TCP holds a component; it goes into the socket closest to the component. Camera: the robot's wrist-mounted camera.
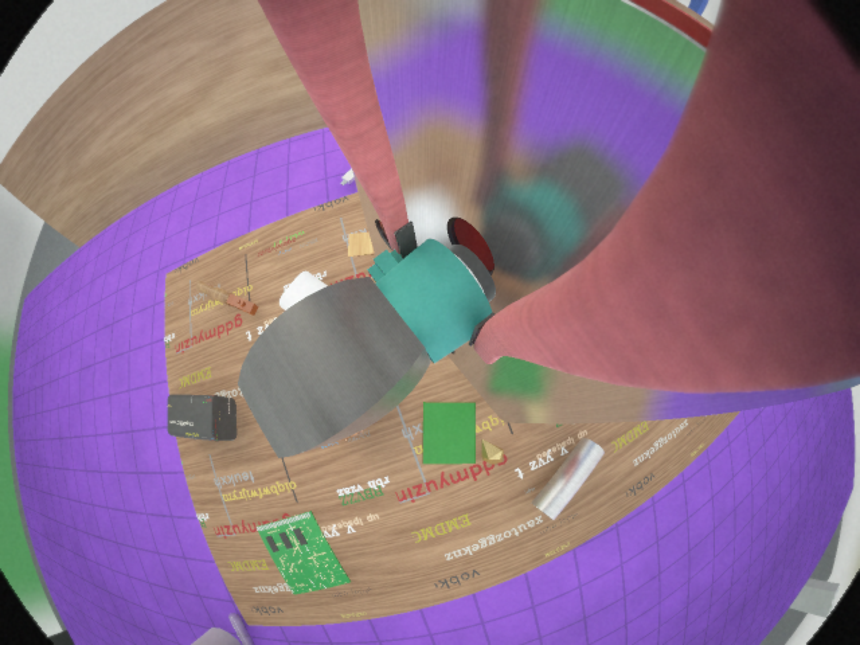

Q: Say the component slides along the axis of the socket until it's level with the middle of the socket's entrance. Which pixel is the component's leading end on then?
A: [488, 260]

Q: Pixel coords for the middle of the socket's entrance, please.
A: [469, 247]

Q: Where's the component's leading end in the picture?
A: [474, 270]

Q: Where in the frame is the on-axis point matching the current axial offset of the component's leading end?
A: [455, 257]

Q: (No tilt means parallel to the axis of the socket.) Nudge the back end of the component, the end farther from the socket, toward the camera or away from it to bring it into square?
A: Toward the camera

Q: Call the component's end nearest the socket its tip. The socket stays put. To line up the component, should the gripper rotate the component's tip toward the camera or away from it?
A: Rotate the tip 5° away from the camera.

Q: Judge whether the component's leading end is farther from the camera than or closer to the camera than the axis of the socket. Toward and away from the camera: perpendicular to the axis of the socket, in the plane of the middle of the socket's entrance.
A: closer

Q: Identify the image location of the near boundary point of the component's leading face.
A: [484, 265]

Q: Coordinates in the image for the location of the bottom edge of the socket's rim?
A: [487, 273]

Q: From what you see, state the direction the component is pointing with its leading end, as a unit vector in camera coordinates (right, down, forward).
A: [0.79, -0.60, 0.11]

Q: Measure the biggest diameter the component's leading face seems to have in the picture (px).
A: 64

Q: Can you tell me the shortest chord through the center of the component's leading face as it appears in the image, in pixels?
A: 20

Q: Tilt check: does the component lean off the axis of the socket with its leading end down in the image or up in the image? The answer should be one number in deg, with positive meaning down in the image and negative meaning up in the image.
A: -1

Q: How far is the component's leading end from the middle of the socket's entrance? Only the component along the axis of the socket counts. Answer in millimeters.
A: 5.5 mm

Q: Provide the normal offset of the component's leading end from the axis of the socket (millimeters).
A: 8.3
